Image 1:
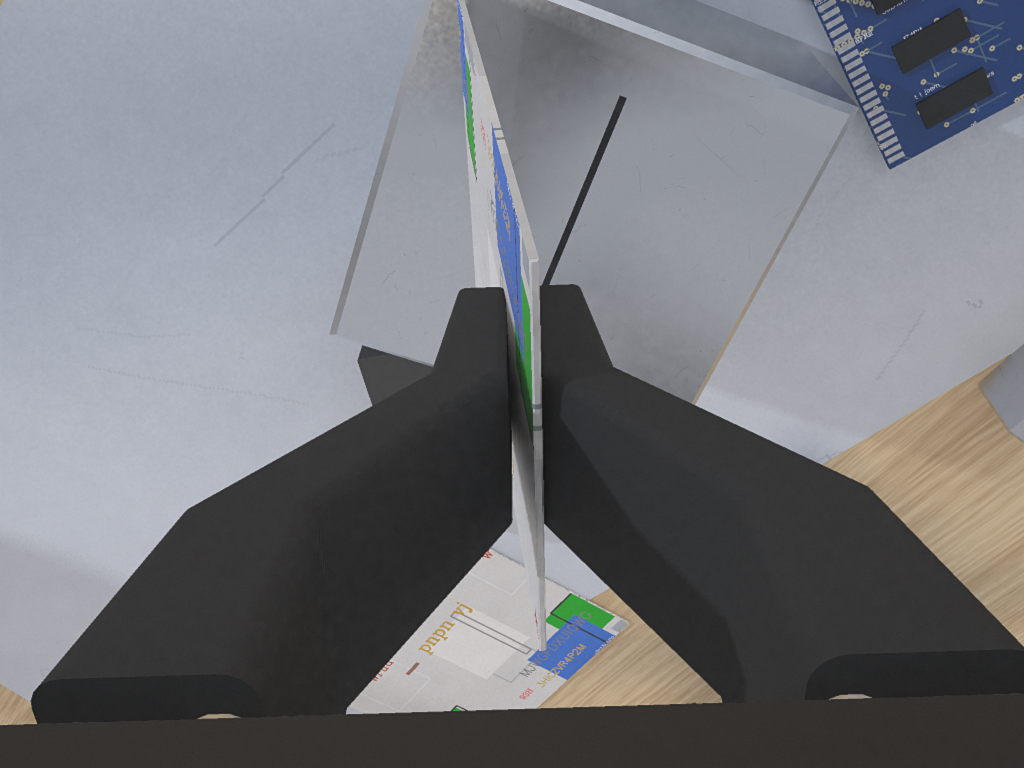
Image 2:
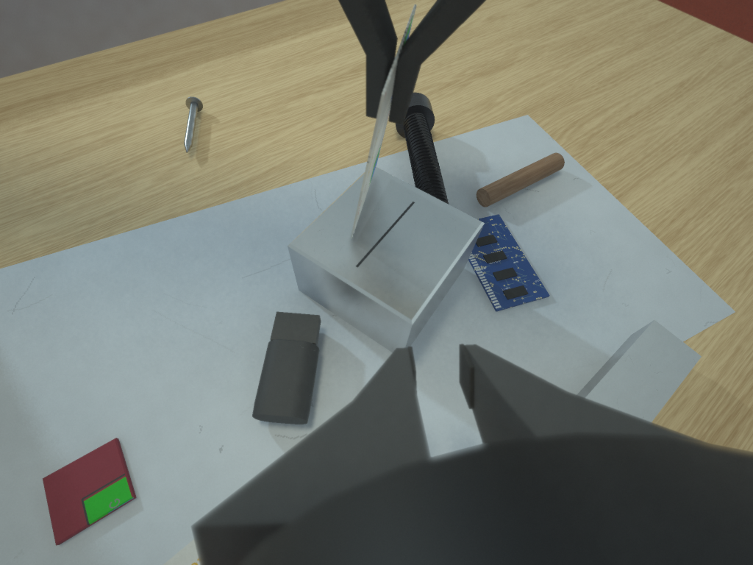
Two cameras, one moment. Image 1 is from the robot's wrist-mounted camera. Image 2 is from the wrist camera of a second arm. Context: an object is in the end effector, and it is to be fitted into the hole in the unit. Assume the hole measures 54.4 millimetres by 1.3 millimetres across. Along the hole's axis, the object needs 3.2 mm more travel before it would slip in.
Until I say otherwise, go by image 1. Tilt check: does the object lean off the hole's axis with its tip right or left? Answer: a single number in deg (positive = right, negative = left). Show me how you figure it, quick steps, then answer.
Tip at (469, 154)
50 mm back along its center line: (501, 305)
If it were straight, that would be at (444, 286)
The difference has a component of 57.8 px right
At about 7.55 px/mm, that's 57.8 / 7.55 = 7.7 mm
Its tail end leans asin(7.7 / 50) = 9° that way, so its tip points left
Answer: -9
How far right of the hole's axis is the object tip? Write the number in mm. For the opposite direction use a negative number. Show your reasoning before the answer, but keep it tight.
Tip at (469, 154), hole at (566, 234)
Gap along the axis ≈ 3.2 mm
Pushed straight in, it lands at (470, 148)
Its miss has a component of 100.7 px left
Scale that way ≈ 5.52 px/mm
Offset = 100.7 / 5.52 = 18.2 mm
Answer: -18.2
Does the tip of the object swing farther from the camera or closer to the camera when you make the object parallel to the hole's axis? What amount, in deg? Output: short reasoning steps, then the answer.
If it were straight, the object would be seen about 20° from end-on
It's seen about 24° from end-on
Its tail end leans 24 - 20 = 4° farther from the camera, so its tip points closer to the camera
Answer: 4 degrees farther
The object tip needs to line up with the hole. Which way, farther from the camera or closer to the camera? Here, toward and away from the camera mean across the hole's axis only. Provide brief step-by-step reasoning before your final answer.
Image 1: tip at (469, 154), hole at (566, 234)
Image 2: tip at (364, 198), hole at (387, 232)
Let g be the gap along the axis, d the offset away from image 1's camera, and s the offset to the right in image 1
s ≈ -18.2 mm
In image 1 it looks -14.5 mm out along the axis: 0.41 g + 0.91 d + 0.11 s = -14.5
In image 2 it looks 16.7 mm out along the axis: 0.63 g - 0.76 d - 0.17 s = 16.7
Solving: g = 3.3 mm, d = -15.2 mm
Answer: farther
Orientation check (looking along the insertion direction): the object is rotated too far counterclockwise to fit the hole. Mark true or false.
True
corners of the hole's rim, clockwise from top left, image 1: (617, 100), (624, 103), (522, 350), (515, 348)
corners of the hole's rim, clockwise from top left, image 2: (412, 202), (414, 203), (358, 266), (356, 265)
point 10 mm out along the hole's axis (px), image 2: (388, 220)
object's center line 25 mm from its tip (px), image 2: (371, 167)
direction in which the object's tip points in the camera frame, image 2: [-0.18, 0.42, 0.89]
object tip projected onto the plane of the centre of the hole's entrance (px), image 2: (364, 203)
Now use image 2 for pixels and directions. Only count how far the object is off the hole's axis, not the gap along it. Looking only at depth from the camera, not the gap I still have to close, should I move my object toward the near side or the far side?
Toward the near side.
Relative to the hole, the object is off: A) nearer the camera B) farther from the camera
B
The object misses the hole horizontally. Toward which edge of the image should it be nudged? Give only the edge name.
right
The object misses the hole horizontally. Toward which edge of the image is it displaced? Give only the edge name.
left
